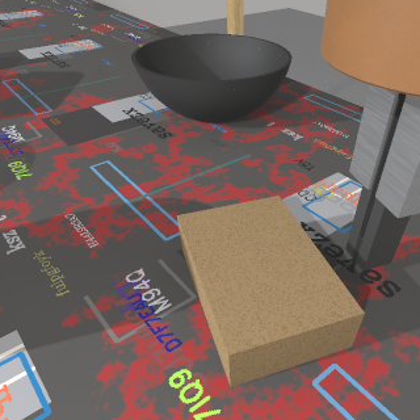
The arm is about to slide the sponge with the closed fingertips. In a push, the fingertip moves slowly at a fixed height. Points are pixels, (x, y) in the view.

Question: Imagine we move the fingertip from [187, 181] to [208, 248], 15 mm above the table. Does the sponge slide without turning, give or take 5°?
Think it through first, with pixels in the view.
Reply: In the view, it goes mostly down.
The center of mass is at [258, 276].
The push's line passes left of the center of mass.
Pushing down, left of the center of mass, turns it counterclockwise.
Answer: No
